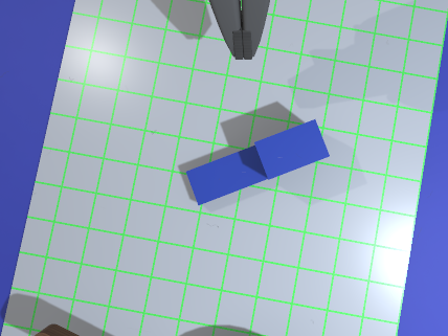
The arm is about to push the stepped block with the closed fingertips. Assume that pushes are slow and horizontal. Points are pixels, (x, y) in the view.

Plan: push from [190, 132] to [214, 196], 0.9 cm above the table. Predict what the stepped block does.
It slides, and turns counterclockwise by about 25° (seen from above).
